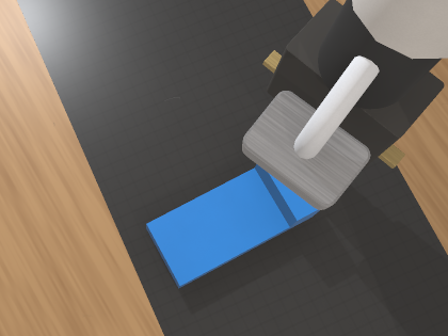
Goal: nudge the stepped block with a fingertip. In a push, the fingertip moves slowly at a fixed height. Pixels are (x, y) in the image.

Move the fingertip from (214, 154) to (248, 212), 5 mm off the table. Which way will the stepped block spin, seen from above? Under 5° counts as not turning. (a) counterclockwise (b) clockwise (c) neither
b
